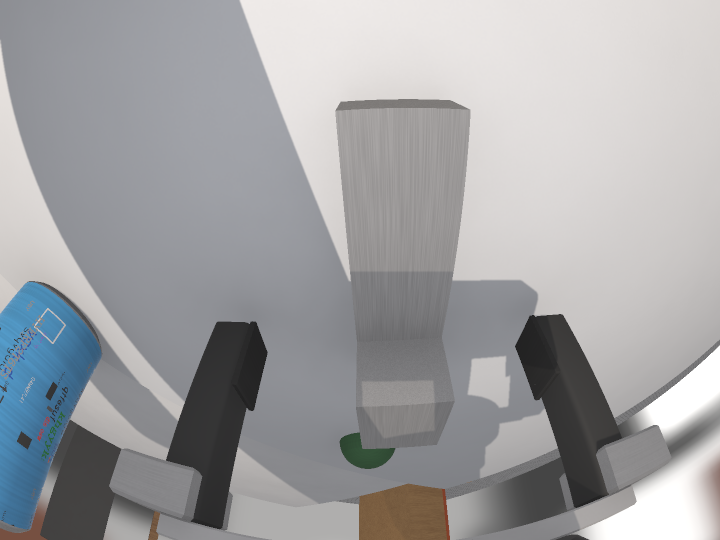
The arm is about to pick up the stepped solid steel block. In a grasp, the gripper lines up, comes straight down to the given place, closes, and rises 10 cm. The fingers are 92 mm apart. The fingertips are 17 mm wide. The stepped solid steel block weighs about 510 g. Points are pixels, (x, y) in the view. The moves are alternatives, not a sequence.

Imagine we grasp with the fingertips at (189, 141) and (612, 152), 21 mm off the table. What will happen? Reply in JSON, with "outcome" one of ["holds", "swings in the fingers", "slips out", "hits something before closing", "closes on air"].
{"outcome": "closes on air"}

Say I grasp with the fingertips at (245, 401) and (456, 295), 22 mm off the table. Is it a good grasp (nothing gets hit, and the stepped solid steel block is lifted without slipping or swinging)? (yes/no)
no

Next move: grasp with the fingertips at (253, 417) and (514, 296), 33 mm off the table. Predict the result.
It slips out as the fingers close.

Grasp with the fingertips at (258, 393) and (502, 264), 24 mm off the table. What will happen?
It slips out as the fingers close.

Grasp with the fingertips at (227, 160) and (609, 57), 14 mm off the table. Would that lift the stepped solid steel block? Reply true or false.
false
